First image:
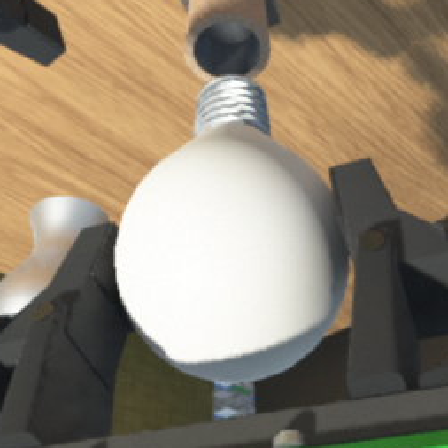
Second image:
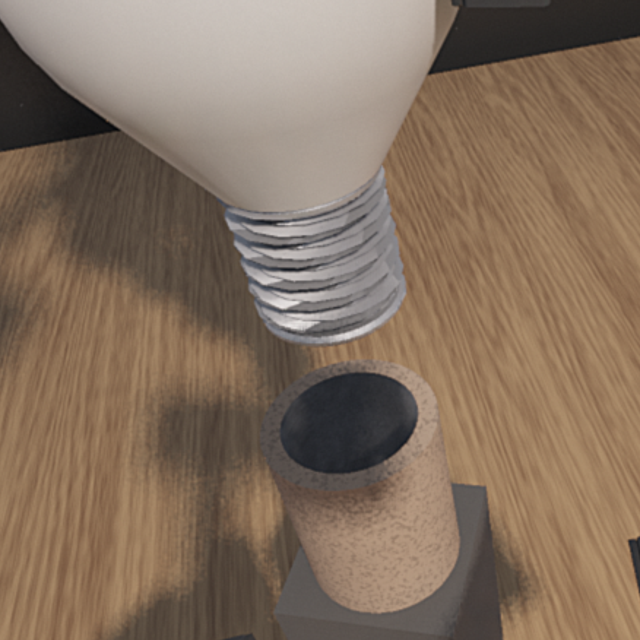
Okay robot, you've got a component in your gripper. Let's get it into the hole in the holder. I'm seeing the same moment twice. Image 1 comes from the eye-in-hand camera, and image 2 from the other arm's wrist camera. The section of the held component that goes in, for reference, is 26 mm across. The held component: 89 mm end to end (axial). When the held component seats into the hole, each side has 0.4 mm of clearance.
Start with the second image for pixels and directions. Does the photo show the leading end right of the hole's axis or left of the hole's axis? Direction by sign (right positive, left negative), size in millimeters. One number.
3
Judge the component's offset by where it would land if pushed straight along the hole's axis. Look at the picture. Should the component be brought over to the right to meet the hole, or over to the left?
left
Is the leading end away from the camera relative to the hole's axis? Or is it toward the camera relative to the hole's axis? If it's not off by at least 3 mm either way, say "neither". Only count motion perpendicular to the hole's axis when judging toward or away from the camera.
Away
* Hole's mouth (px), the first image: [227, 51]
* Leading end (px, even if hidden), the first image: [232, 101]
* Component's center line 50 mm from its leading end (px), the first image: [233, 216]
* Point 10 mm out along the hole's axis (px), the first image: [227, 66]
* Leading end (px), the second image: [334, 301]
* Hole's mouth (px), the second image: [349, 419]
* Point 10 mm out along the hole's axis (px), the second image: [338, 382]
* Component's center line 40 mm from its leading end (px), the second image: [272, 71]
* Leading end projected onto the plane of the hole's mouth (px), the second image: [359, 398]
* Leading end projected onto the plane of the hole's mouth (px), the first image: [231, 63]
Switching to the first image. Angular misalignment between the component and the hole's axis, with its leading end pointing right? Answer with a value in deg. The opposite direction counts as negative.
0
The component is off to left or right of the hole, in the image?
Right
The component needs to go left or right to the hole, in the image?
Left
